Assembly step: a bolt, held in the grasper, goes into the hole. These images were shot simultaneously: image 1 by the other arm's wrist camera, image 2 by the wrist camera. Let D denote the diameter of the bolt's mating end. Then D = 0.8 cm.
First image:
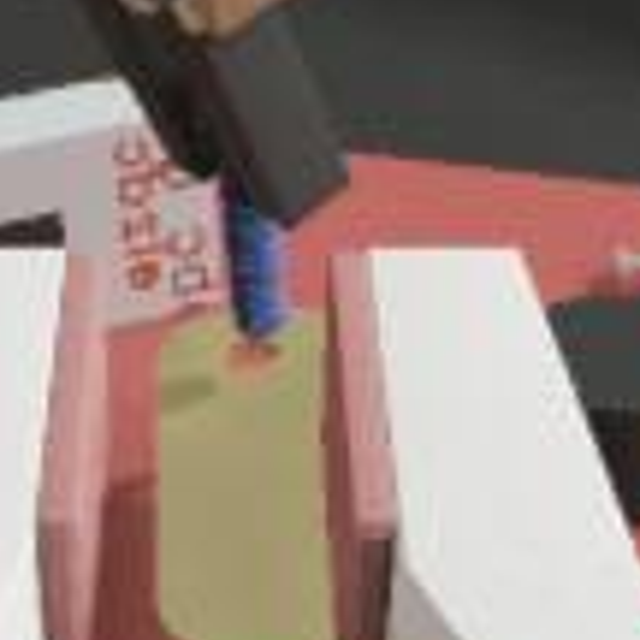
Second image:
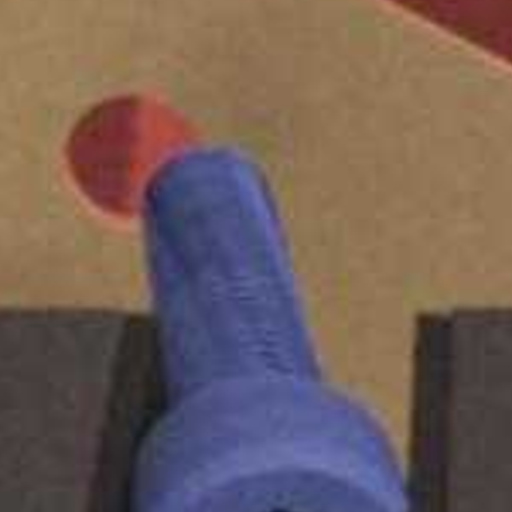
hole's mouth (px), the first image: [248, 353]
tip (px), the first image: [260, 322]
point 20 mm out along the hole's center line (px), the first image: [239, 233]
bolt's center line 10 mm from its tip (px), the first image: [255, 267]
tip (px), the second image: [206, 204]
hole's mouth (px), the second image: [133, 163]
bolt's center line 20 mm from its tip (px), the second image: [235, 348]
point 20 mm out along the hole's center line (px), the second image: [100, 266]
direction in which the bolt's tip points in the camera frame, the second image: [-0.20, -0.44, 0.87]
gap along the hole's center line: 0.0076 m
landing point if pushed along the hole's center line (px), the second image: [213, 168]
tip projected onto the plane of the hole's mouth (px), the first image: [264, 368]
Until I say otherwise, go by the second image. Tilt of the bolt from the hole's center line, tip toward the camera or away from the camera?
toward
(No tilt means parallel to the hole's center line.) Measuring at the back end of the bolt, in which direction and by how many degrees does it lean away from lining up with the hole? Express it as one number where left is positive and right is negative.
-8°
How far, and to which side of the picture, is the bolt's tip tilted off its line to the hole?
8° to the left
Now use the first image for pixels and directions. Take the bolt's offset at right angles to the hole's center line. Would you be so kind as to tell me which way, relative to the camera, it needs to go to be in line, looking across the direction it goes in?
Away from the camera
